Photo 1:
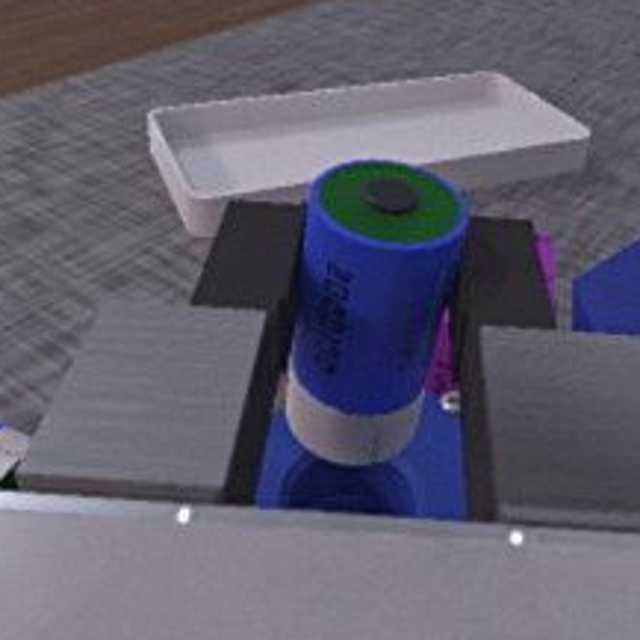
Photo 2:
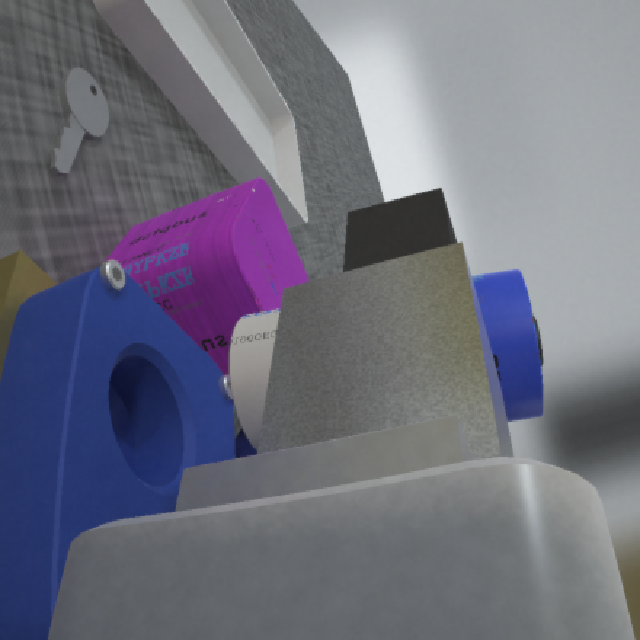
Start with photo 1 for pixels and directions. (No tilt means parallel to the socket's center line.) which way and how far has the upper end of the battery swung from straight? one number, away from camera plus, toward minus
-4°
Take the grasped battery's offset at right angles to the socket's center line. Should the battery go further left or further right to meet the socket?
right
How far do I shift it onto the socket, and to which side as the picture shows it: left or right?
1.3 mm to the right
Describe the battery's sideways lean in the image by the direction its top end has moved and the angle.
Right, 5°
